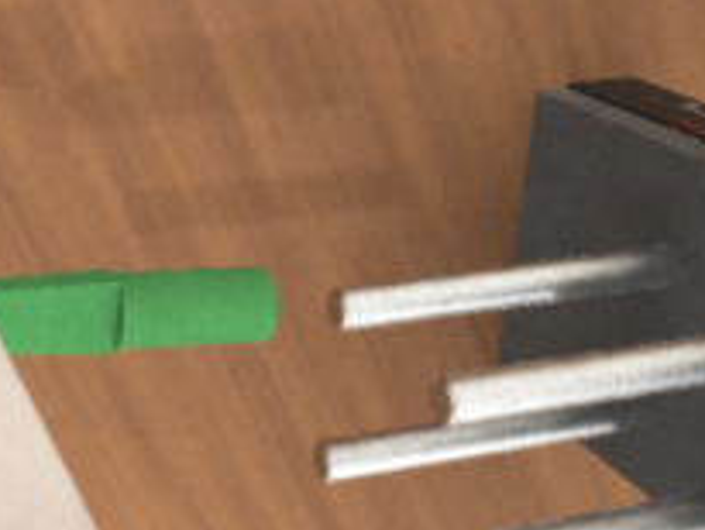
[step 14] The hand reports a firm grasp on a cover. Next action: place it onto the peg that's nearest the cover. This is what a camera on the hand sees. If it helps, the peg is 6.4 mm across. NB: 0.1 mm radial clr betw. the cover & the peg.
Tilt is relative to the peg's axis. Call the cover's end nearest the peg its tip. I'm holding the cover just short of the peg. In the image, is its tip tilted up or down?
Down
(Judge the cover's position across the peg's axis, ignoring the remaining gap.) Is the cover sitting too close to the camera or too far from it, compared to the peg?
Too close
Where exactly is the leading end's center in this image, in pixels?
[262, 303]
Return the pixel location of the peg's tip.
[335, 310]
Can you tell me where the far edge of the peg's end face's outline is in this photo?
[326, 311]
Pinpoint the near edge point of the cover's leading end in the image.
[279, 301]
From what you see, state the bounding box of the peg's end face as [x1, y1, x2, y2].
[326, 292, 344, 327]
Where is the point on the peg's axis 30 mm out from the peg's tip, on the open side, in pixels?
[140, 336]
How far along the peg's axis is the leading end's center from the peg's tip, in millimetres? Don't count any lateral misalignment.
12.1 mm
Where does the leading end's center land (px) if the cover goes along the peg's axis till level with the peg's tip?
[339, 293]
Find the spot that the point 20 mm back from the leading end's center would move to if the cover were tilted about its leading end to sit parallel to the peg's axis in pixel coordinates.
[128, 321]
